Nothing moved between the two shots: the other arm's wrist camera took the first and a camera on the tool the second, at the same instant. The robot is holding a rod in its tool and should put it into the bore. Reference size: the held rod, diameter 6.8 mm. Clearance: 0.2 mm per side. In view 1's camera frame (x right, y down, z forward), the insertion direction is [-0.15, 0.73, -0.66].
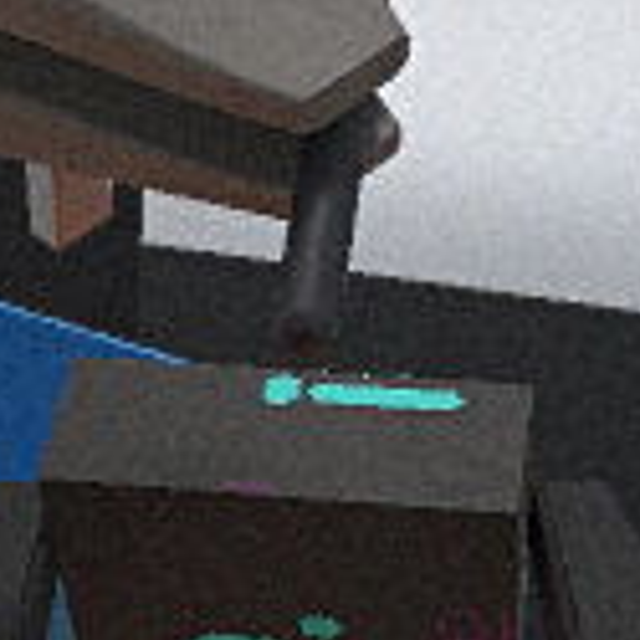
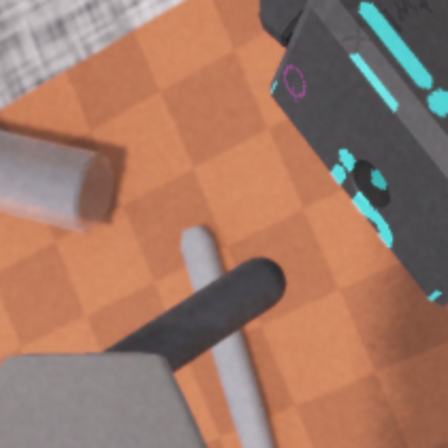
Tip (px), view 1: (299, 353)
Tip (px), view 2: (278, 271)

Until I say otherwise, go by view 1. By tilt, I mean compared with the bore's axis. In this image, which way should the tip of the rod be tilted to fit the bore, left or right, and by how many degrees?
Left, 2 degrees
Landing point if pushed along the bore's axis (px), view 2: (378, 203)
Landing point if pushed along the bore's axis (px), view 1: (271, 486)
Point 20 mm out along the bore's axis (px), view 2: (250, 263)
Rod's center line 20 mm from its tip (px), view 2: (156, 350)
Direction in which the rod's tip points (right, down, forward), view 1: [-0.14, 0.82, -0.56]

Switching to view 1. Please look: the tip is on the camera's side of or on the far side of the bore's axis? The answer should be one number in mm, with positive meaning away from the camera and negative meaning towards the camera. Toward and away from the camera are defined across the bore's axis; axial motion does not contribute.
1.6

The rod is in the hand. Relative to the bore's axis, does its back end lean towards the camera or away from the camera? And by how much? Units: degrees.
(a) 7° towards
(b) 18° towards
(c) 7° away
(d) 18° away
a

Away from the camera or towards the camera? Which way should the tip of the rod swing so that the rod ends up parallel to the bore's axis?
Towards
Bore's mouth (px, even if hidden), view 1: (298, 480)
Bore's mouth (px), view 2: (369, 185)
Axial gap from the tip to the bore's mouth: 17.1 mm
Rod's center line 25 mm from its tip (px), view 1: (332, 161)

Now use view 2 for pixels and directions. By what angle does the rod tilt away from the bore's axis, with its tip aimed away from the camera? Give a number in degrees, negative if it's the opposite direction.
8
